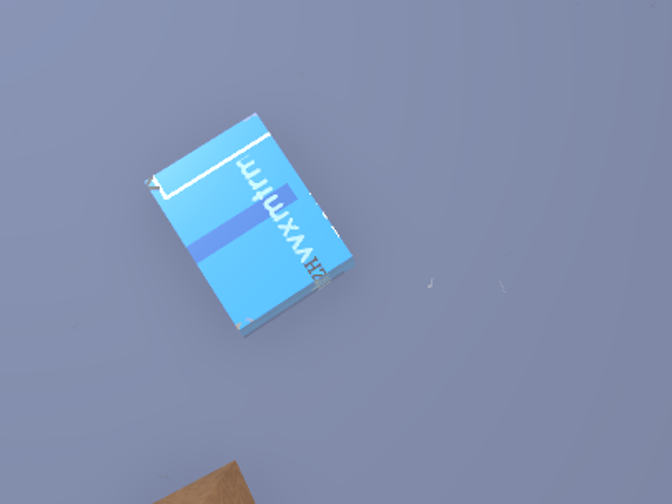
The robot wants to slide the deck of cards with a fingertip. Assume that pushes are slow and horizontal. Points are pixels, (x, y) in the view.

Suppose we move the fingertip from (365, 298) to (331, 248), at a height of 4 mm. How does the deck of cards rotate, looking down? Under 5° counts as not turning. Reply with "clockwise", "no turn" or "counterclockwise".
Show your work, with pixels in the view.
In the view, it goes mostly up.
The center of mass is at (250, 223).
The push's line passes right of the center of mass.
Pushing up, right of the center of mass, turns it counterclockwise.
Answer: counterclockwise
